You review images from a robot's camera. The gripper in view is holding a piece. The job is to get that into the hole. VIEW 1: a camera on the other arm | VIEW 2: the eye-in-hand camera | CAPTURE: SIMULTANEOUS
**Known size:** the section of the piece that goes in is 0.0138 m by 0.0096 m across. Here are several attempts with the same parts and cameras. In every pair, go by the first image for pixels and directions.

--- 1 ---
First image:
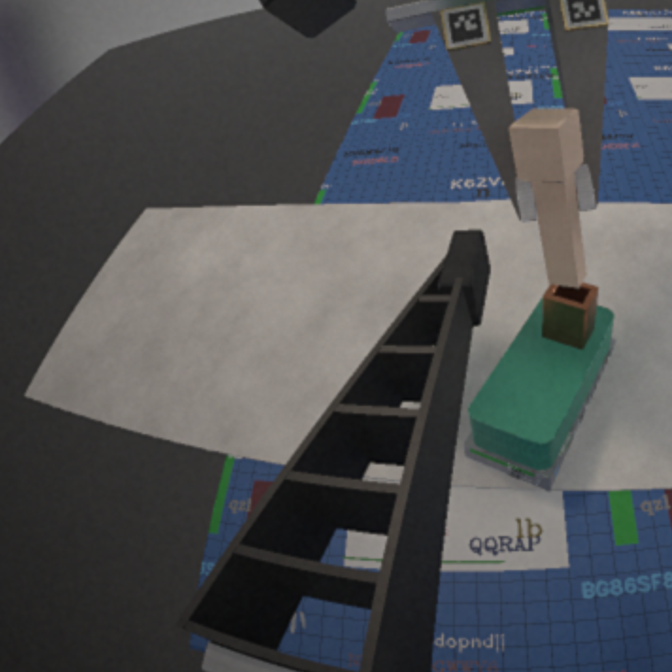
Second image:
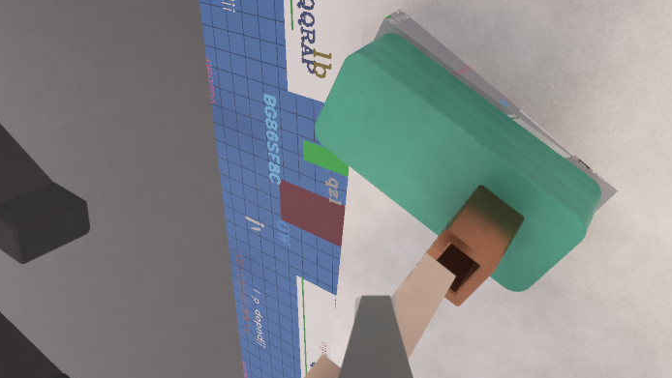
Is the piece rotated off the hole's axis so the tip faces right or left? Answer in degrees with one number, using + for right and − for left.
+10

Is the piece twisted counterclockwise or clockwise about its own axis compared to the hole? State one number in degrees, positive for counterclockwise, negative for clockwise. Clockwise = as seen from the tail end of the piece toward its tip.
0

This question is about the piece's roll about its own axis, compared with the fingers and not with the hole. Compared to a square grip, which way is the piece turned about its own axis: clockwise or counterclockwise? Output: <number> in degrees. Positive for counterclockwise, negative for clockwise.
-31

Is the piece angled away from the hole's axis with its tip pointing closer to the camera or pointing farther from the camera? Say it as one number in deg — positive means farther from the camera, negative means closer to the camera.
-4

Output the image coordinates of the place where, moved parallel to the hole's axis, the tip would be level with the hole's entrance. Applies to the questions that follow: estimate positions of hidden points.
(566, 296)

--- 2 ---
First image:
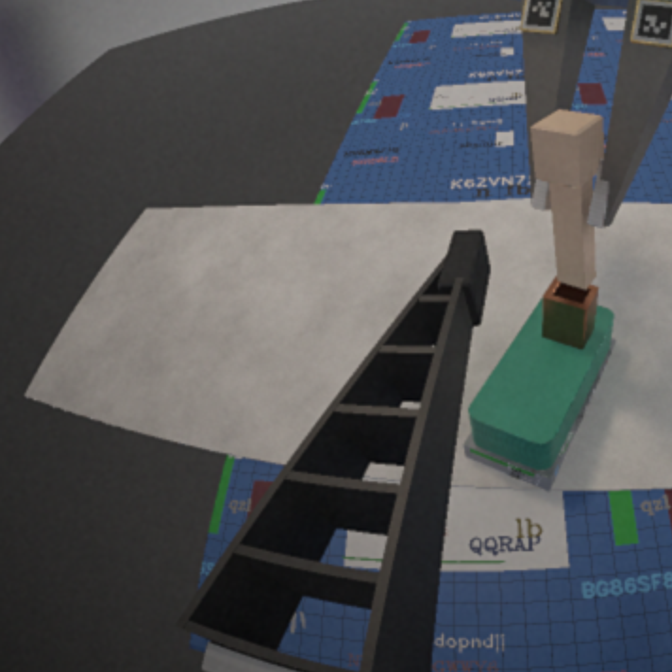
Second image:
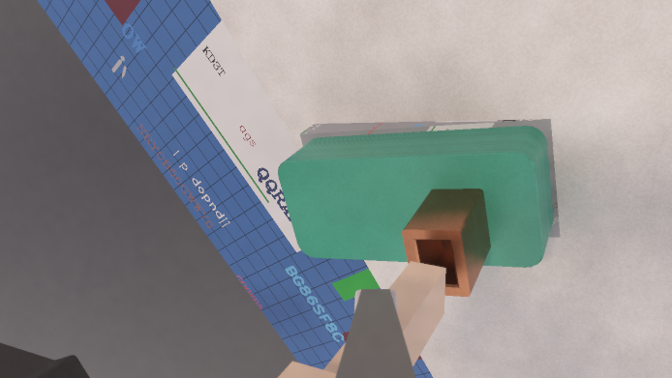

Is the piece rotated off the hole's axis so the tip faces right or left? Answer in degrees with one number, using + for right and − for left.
+6

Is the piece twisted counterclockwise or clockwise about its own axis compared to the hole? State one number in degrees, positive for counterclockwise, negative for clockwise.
-9

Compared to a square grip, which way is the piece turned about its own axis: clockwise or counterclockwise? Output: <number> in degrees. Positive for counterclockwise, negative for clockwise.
+2

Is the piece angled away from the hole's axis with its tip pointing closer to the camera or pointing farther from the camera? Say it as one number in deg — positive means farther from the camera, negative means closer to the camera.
-2

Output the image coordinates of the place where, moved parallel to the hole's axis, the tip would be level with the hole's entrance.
(575, 293)

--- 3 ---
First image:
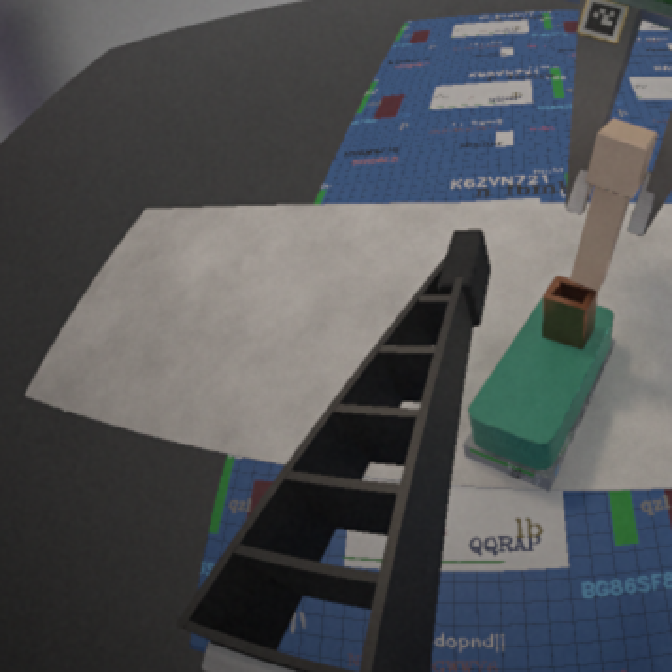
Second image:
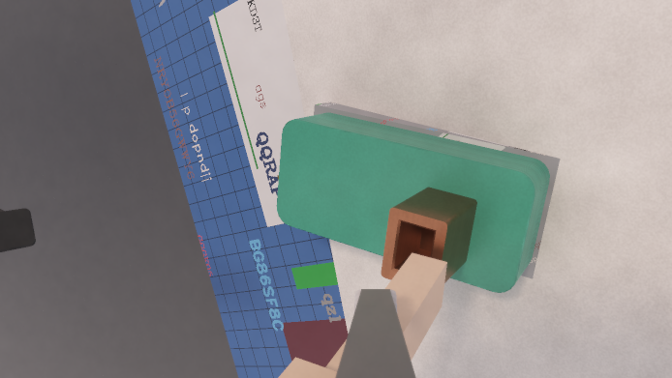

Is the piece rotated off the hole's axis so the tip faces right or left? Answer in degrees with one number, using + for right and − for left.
-9

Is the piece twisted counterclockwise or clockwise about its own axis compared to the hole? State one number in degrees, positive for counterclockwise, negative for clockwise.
+1

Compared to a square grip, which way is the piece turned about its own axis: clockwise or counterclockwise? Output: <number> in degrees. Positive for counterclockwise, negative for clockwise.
-3

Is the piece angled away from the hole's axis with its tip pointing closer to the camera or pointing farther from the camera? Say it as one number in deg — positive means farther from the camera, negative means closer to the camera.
-2

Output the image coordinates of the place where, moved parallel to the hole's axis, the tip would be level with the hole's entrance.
(587, 286)

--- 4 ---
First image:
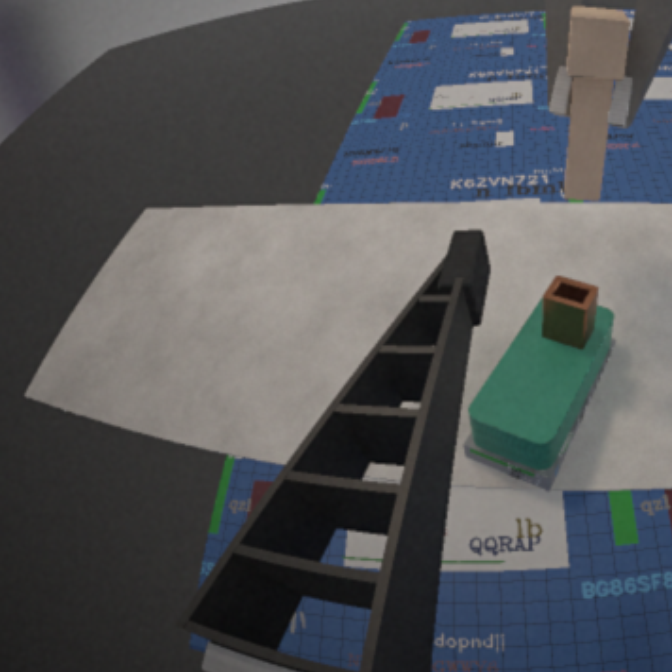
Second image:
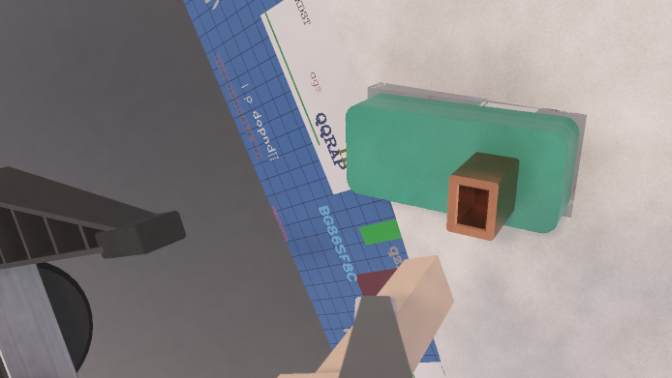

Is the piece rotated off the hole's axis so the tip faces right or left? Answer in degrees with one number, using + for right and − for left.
-2

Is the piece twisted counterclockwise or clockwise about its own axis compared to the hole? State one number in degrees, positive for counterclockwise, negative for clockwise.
+22

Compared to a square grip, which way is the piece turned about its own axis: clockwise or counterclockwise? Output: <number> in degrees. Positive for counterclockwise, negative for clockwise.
+22

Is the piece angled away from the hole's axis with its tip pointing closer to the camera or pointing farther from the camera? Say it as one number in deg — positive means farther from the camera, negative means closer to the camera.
-3

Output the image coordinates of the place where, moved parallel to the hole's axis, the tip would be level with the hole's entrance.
(575, 285)
